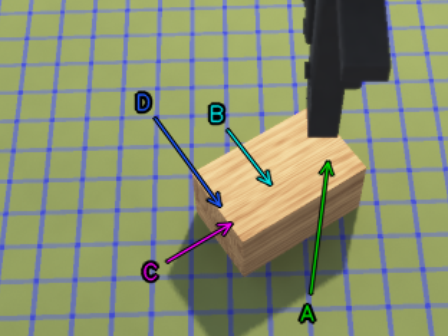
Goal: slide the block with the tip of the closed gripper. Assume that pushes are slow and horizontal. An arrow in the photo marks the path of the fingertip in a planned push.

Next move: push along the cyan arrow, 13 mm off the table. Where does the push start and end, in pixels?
From [228, 130] to [270, 183]

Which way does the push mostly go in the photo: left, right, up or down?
down

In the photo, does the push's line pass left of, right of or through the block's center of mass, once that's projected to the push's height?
Through it

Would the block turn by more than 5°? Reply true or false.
false
